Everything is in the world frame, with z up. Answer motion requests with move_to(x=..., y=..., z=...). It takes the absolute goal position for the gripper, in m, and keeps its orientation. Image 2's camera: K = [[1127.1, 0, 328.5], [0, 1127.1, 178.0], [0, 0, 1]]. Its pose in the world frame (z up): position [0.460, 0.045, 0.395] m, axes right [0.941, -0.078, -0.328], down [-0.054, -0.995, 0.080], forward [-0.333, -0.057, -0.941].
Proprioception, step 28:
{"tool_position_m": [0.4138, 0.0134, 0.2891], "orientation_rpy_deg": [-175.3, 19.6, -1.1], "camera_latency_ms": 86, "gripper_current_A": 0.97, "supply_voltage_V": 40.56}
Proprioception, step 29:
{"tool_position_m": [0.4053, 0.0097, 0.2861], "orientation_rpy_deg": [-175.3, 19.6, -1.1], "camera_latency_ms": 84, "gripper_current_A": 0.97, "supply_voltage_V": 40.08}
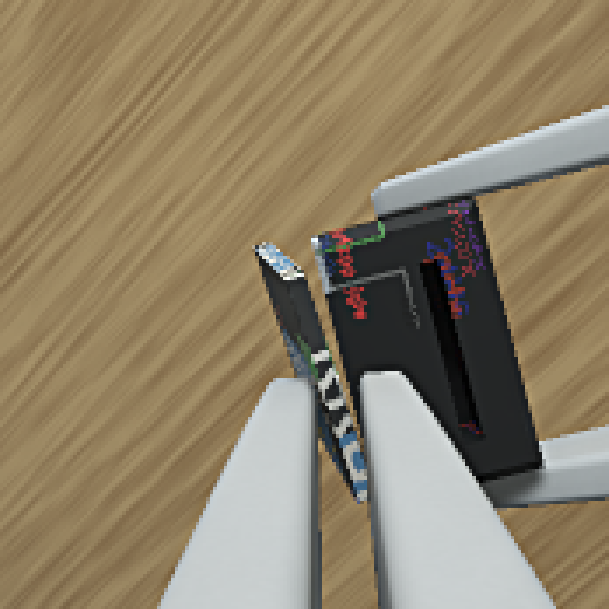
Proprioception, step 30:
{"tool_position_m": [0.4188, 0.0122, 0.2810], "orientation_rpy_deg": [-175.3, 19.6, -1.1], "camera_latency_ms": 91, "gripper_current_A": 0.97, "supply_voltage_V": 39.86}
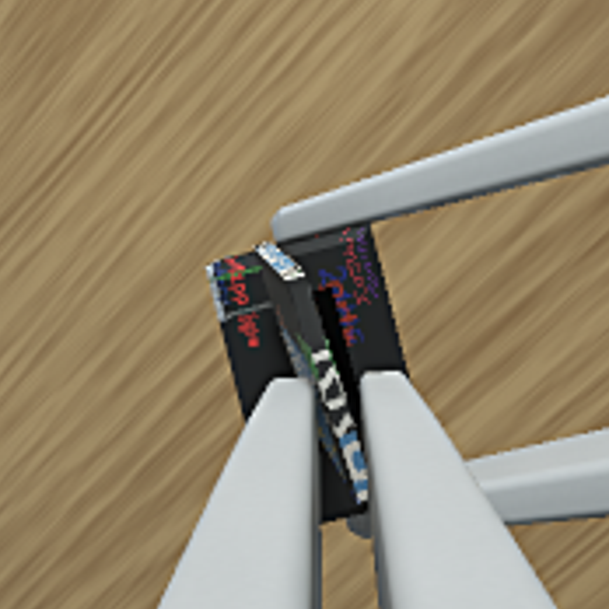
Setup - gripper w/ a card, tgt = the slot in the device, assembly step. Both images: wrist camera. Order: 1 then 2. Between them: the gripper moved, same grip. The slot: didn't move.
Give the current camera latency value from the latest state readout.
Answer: 91 ms
